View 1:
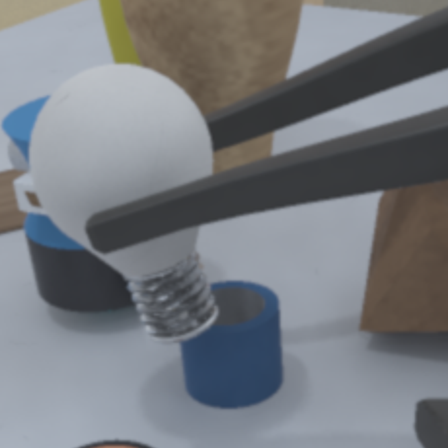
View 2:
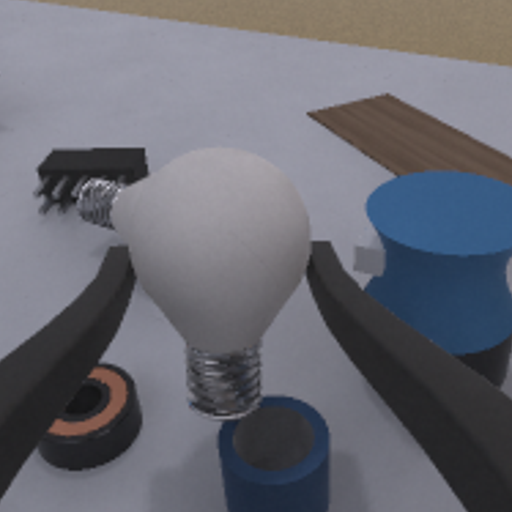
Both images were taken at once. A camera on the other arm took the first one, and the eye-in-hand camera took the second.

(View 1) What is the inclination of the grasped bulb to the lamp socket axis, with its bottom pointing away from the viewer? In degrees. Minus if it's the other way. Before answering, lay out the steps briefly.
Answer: If it were straight, the grasped bulb would be seen about 59° from end-on
It's seen about 65° from end-on
Its top leans 65 - 59 = 6° away from the viewer, so its bottom points toward the viewer
Answer: -6
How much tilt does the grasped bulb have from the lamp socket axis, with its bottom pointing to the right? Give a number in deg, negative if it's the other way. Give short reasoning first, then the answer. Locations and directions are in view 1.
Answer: Bottom at [184, 324]
50 mm back along its center line: [100, 106]
If it were straight, that would be at [156, 99]
The difference has a component of 57.6 px to the left
At about 5.17 px/mm, that's 57.6 / 5.17 = 11.1 mm
Its top leans asin(11.1 / 50) = 13° that way, so its bottom points to the right
Answer: 13
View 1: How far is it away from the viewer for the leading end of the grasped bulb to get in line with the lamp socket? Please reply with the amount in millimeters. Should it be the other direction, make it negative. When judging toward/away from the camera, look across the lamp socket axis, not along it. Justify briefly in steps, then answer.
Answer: View 1: bottom at [184, 324], lamp socket at [227, 305]
View 2: bottom at [224, 401], lamp socket at [273, 436]
Let g be the gap along the axis, d the offset away from view 1's camera, and s the offset to the right in view 1
s ≈ -10.2 mm
In view 1 it looks -3.2 mm out along the axis: 0.87 g + 0.5 d + 0.01 s = -3.2
In view 2 it looks -10.4 mm across the axis (right is positive): 1.0 d + 0.08 s = -10.4
Solving: g = 1.9 mm, d = -9.6 mm
Answer: 9.6
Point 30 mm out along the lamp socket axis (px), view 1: [216, 182]
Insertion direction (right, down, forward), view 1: [0.10, 0.79, 0.60]
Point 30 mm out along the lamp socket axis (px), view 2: [265, 330]
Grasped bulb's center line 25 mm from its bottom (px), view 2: [221, 299]
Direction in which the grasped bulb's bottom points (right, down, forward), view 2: [0.01, 0.93, 0.36]
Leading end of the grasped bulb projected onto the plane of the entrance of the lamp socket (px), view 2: [225, 407]
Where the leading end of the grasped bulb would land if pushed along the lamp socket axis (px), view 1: [184, 332]
